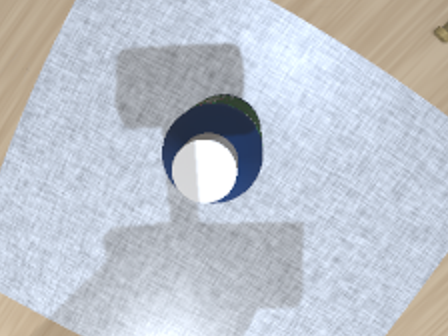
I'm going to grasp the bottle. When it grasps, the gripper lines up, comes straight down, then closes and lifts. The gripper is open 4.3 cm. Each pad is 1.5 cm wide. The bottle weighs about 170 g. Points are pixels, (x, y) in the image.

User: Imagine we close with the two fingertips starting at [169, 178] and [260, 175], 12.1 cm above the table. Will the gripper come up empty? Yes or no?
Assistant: No
